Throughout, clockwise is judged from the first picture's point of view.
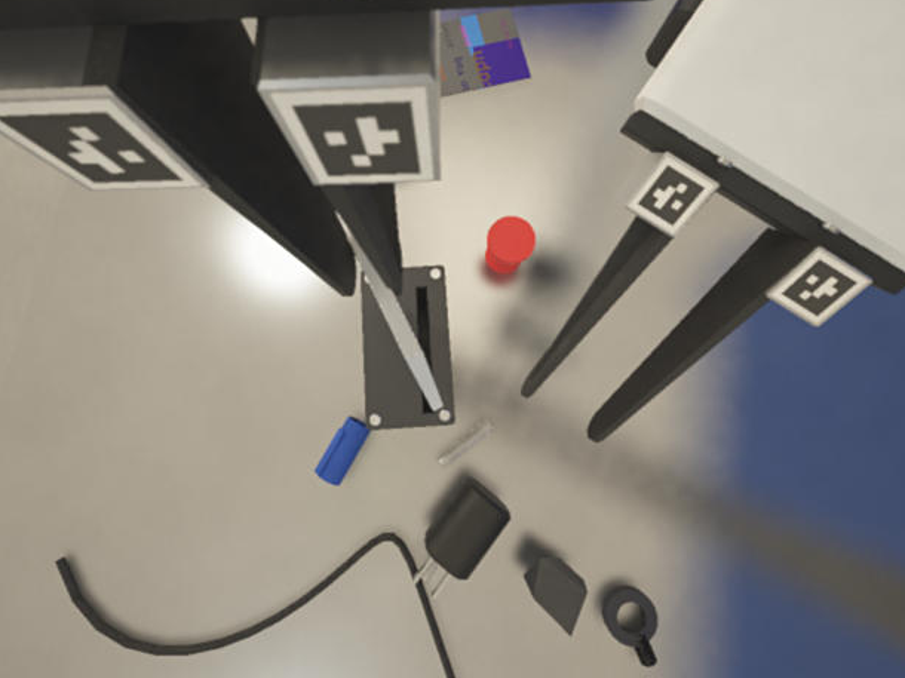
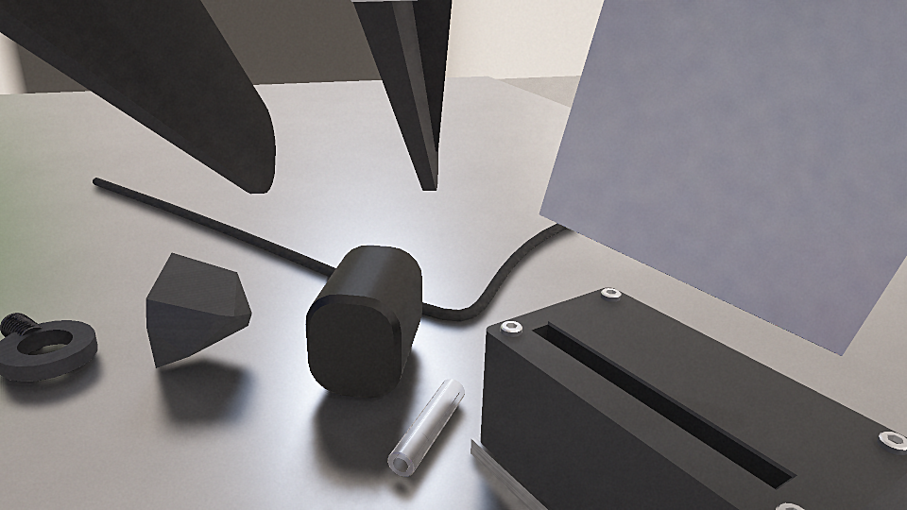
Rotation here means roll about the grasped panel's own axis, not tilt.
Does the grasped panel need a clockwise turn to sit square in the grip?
Yes
